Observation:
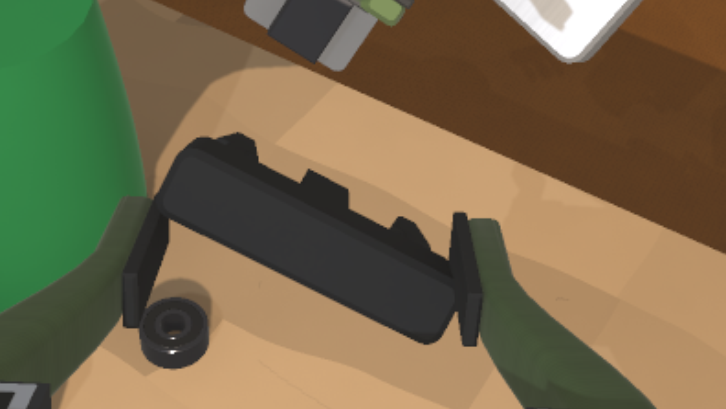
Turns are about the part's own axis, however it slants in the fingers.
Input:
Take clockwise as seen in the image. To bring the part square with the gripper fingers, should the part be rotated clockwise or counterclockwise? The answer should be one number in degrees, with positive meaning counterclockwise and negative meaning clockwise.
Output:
24
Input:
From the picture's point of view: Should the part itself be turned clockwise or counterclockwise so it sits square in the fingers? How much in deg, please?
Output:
counterclockwise, 24 deg
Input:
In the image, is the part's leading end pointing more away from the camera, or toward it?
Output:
away
